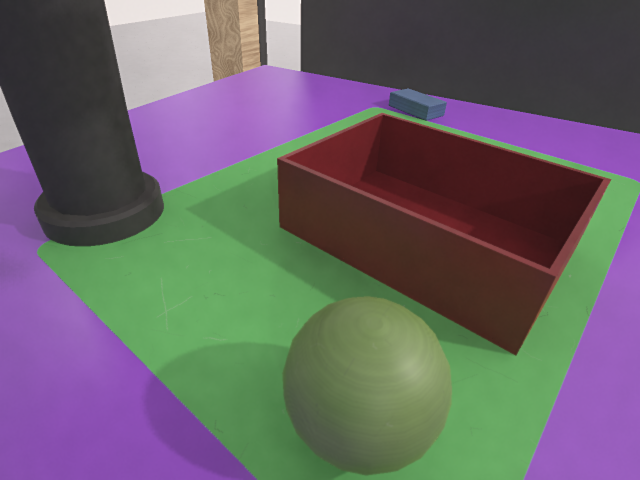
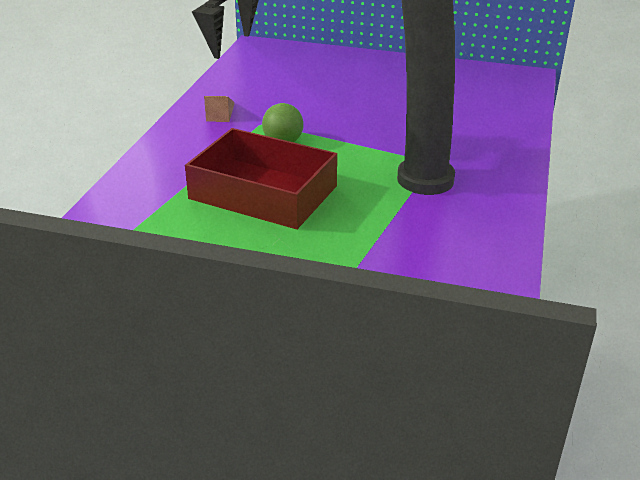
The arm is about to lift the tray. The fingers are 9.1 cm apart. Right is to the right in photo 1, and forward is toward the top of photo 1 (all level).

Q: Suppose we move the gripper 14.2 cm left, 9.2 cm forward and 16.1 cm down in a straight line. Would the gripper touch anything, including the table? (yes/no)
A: yes
